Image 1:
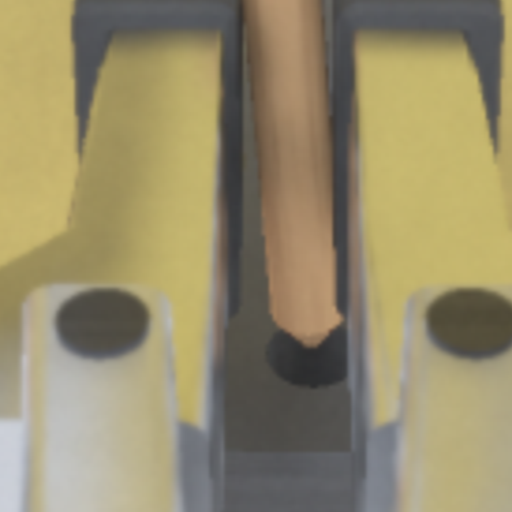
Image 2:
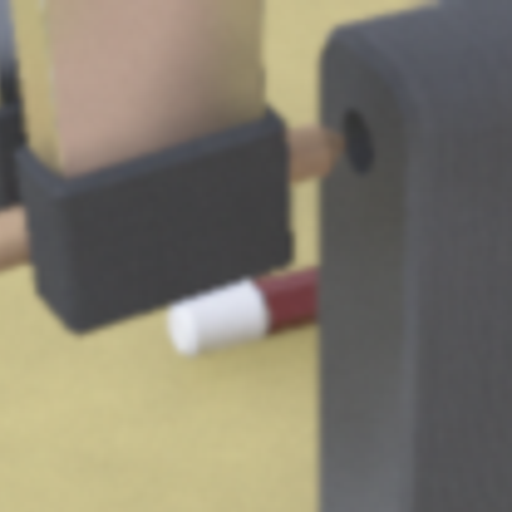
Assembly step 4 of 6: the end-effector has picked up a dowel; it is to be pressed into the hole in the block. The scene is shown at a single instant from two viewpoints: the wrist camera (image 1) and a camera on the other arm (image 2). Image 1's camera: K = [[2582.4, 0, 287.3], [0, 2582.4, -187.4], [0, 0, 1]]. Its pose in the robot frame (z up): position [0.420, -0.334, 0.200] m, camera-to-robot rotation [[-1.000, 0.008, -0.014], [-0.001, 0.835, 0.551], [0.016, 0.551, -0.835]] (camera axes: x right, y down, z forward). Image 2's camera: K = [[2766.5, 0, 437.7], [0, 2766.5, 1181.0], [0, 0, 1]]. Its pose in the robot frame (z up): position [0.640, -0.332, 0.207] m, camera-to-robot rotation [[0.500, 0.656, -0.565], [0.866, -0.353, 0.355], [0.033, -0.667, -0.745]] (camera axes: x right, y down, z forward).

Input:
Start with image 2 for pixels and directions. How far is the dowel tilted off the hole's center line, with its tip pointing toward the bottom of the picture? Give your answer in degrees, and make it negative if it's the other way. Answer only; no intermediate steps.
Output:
-2
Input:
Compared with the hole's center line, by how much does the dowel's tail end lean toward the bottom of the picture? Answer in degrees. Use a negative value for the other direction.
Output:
2
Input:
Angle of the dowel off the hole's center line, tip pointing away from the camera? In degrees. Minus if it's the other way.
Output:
3
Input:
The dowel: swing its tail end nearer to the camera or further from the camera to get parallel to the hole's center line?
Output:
further
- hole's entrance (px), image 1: (313, 353)
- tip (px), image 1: (311, 340)
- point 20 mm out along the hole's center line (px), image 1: (315, 128)
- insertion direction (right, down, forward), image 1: [0.00, 0.83, 0.55]
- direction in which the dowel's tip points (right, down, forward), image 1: [0.07, 0.83, 0.55]
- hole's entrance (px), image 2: (357, 142)
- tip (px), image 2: (342, 142)
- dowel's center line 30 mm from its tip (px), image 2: (72, 221)
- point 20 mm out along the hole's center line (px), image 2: (174, 188)
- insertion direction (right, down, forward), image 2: [0.87, -0.35, 0.35]
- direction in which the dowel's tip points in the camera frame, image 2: [0.83, -0.40, 0.39]
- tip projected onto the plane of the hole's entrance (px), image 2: (358, 138)
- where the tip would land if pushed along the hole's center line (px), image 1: (311, 359)
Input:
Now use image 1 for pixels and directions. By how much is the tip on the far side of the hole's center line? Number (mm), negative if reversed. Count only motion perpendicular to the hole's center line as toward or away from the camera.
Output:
-0.5
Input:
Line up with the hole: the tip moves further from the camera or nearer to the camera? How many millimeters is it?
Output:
further, 0.5 mm
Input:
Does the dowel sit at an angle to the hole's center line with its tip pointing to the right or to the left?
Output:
right
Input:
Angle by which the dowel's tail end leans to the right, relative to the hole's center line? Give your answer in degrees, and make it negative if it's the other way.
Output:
-4
